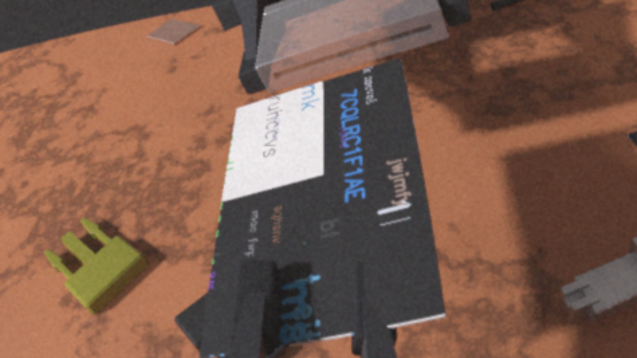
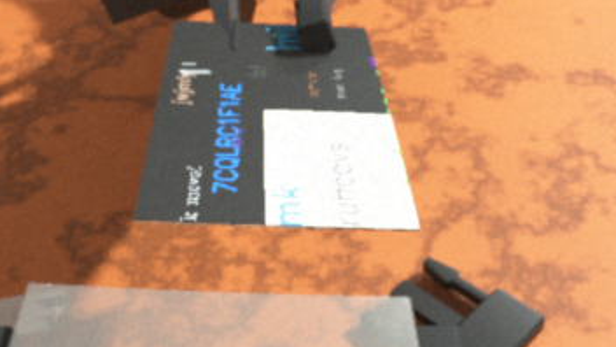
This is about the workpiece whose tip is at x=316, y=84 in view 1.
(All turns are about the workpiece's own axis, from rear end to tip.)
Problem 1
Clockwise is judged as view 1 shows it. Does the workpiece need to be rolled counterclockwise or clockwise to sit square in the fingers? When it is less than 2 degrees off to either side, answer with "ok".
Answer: clockwise
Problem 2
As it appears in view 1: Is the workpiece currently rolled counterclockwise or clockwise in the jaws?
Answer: counterclockwise
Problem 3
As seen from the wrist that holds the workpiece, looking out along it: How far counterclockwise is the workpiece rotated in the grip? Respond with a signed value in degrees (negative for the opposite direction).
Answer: +22
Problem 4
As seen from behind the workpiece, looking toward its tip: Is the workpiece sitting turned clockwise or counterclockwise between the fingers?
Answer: counterclockwise
